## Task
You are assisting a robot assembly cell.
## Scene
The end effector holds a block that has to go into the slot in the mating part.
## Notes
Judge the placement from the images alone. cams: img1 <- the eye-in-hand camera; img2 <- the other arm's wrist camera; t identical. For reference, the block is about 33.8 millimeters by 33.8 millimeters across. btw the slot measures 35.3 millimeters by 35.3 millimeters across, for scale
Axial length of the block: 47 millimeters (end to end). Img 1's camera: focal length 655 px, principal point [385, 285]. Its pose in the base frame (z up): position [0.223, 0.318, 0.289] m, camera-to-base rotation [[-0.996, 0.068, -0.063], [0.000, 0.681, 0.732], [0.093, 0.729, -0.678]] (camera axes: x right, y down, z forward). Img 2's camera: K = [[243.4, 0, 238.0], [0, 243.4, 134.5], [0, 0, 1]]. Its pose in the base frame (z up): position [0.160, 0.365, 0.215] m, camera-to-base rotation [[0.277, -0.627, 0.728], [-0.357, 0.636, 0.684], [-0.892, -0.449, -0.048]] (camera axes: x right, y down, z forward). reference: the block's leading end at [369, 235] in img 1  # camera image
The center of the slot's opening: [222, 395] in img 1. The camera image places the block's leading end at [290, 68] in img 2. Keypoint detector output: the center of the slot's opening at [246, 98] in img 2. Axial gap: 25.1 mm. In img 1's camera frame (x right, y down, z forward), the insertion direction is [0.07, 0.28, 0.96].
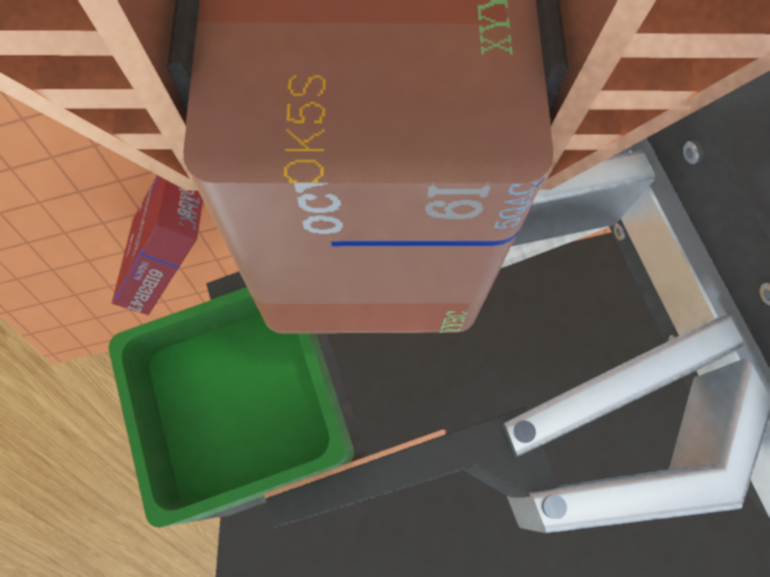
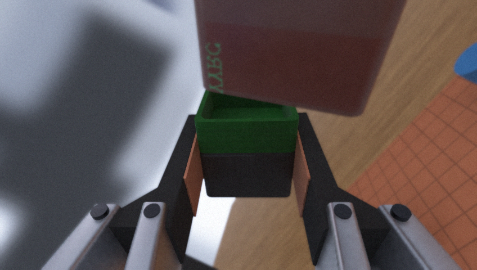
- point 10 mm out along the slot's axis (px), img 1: [205, 389]
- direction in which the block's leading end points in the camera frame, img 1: [-0.02, 0.35, 0.94]
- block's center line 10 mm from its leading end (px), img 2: [295, 26]
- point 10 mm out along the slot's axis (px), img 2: [246, 76]
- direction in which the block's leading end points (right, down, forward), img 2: [0.01, 0.77, 0.64]
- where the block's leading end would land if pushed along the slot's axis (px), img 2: [283, 149]
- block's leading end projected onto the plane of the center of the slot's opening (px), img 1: [381, 279]
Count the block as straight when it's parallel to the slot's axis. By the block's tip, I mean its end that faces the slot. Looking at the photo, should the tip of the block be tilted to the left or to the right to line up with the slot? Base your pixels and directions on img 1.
To the right.
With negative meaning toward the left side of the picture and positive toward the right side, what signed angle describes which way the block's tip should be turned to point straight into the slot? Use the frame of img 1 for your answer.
+5°
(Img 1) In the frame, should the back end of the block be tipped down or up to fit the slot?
down
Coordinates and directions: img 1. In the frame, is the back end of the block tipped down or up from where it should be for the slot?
up
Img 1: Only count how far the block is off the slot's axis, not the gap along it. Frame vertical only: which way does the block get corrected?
Toward the bottom
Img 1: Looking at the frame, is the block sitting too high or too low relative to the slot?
Too high
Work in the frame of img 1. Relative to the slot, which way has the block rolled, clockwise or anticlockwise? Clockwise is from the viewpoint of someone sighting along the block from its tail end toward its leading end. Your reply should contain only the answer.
clockwise
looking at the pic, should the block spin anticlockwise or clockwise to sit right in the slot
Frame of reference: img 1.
anticlockwise
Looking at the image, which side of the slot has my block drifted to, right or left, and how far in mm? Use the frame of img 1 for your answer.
Right, 31.3 mm
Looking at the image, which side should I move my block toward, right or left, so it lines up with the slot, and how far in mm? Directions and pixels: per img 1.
Left, 31.3 mm
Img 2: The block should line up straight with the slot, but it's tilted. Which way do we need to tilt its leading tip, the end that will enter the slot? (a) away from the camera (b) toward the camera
b
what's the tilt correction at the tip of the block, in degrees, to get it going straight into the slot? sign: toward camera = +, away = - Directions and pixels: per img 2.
+6°
